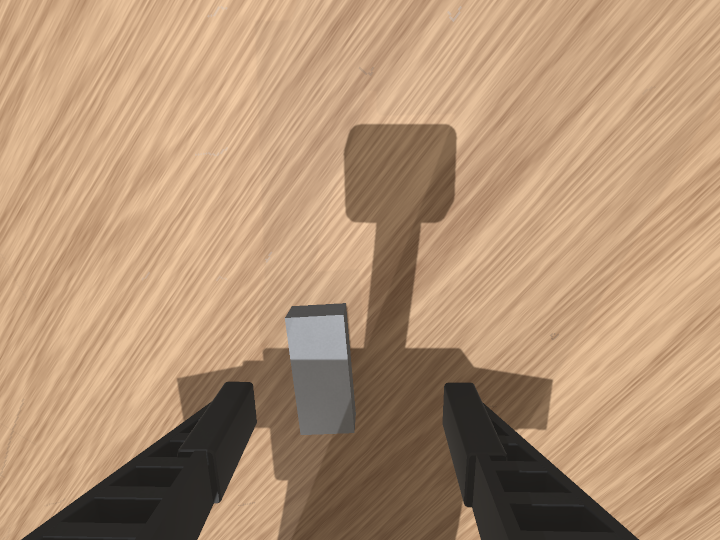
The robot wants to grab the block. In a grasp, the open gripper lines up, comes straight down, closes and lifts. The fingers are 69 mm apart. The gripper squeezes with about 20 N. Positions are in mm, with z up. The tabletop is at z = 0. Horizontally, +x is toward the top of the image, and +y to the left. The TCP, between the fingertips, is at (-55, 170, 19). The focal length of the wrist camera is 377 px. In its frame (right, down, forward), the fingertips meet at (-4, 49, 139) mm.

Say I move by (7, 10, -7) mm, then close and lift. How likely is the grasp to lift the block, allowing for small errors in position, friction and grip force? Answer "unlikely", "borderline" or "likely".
borderline

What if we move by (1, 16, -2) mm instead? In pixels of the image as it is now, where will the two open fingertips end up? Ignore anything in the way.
(215, 398) and (399, 399)

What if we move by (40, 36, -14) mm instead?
(165, 287) and (346, 286)

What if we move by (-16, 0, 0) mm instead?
(258, 439) and (440, 441)

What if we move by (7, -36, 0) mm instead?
(351, 389) and (544, 390)
